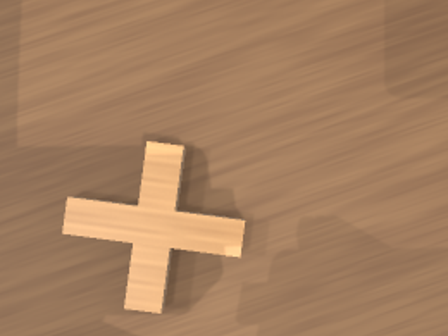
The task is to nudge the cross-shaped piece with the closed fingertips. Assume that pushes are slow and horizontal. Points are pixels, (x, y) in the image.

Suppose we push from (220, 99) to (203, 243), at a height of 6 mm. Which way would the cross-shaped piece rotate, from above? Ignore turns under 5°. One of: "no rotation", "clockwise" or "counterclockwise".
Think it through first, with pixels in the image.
In the image, it goes mostly down.
The center of mass is at (155, 226).
The push's line passes right of the center of mass.
Pushing down, right of the center of mass, turns it clockwise.
Answer: clockwise
